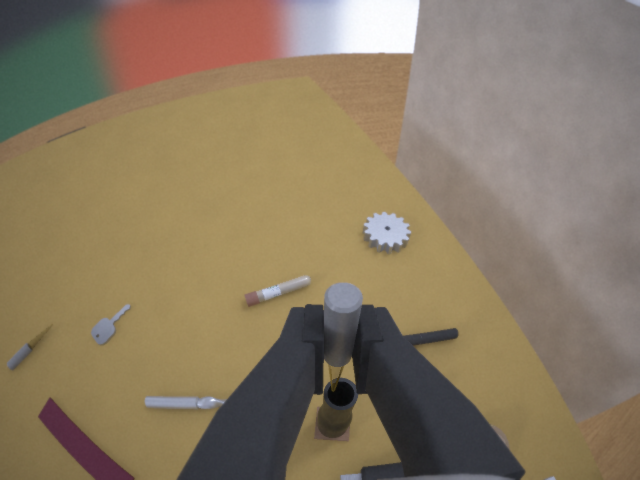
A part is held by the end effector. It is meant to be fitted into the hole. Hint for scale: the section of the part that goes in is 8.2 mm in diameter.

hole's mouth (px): (340, 393)
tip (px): (333, 389)
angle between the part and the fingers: 64°
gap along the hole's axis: 0.2 mm
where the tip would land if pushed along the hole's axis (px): (333, 390)
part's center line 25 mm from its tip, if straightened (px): (335, 374)
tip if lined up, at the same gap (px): (340, 393)

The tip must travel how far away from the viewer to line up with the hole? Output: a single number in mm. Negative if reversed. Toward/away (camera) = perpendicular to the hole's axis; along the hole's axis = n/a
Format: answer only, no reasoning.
-1.2

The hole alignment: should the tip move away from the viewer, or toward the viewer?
toward

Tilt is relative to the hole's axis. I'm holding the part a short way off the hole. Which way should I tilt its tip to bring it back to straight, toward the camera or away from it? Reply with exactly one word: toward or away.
away

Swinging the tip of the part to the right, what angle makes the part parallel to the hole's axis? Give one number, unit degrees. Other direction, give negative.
-1
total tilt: 4°
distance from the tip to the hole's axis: 4.2 mm
